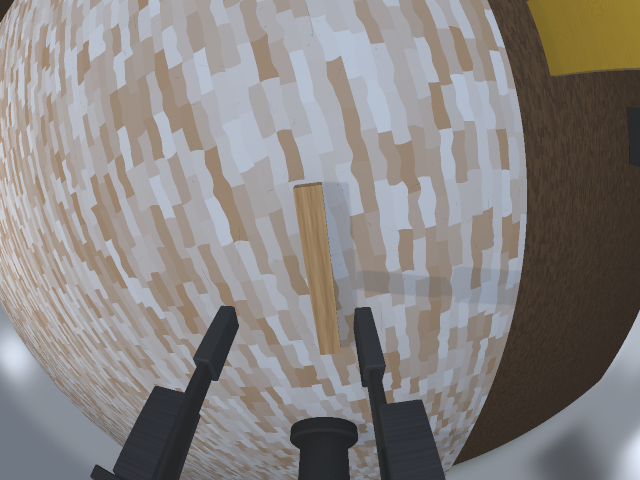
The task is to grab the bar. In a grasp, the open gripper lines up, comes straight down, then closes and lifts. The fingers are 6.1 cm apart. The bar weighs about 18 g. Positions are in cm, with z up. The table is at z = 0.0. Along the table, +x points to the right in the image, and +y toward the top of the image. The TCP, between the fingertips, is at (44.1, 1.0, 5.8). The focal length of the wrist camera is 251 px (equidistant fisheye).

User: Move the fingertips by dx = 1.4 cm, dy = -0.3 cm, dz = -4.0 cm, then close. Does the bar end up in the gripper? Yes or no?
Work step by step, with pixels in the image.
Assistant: Open fingertips: (275, 284) and (368, 283)
Their height above the table: 1.8 cm
Way in: clear.
Between the pads: nothing. They close 0.5 cm short of it.
Answer: No

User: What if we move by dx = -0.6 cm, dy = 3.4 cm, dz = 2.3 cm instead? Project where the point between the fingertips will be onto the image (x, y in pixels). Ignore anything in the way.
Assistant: (266, 287)

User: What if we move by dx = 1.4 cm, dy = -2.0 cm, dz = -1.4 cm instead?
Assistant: (321, 329)

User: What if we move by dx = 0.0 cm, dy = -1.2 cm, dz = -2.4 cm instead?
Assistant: (298, 309)

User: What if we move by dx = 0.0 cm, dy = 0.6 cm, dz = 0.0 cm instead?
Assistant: (293, 310)

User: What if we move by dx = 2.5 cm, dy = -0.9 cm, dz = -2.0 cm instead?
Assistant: (339, 309)

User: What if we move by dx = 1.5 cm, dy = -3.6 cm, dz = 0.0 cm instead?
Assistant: (323, 364)
